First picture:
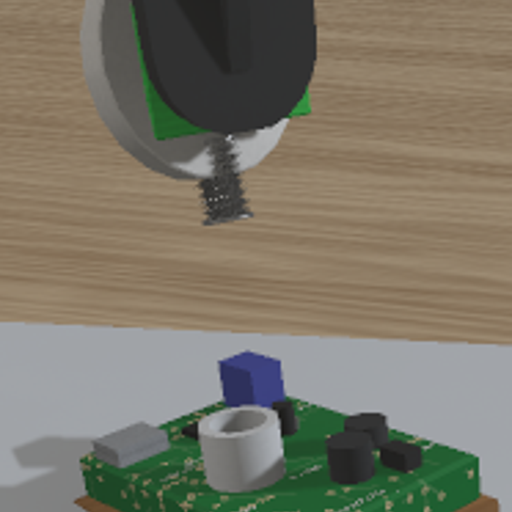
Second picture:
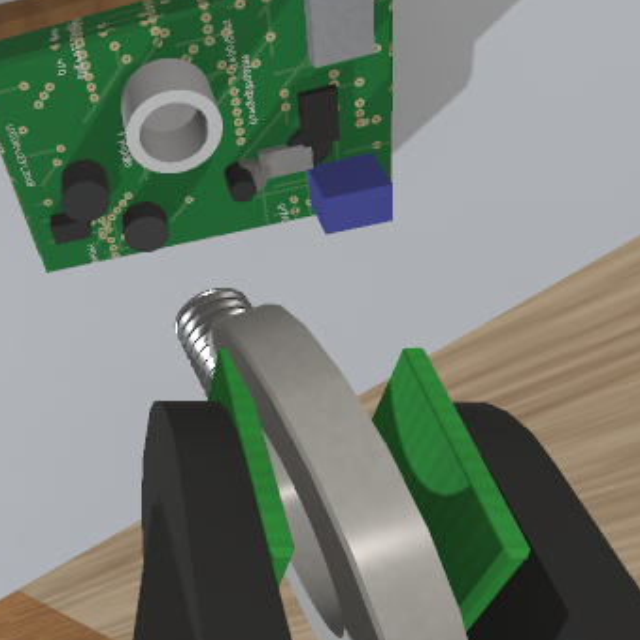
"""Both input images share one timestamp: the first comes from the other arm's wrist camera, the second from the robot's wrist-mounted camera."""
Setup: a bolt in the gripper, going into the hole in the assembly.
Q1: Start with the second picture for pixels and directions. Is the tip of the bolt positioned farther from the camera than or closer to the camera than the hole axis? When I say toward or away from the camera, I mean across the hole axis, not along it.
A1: Farther
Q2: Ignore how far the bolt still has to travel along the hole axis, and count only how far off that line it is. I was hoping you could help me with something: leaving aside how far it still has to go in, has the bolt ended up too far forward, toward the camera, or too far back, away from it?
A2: back
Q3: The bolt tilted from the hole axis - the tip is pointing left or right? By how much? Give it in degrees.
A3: Left, 11°
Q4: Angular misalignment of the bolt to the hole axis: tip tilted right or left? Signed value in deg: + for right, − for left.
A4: -11
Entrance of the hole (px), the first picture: [237, 421]
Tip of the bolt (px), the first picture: [228, 221]
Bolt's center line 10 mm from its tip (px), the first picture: [213, 150]
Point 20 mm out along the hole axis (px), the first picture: [218, 295]
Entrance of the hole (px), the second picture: [174, 133]
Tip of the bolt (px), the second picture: [210, 314]
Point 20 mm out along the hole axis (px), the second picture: [198, 227]
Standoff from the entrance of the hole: 30.3 mm
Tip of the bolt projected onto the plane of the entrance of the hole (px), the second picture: [171, 154]
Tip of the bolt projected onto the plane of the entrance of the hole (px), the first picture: [257, 416]
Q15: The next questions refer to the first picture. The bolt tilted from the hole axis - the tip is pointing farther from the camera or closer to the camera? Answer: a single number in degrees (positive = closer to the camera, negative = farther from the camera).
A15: 11
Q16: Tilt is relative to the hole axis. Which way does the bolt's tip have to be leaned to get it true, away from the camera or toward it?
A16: Away
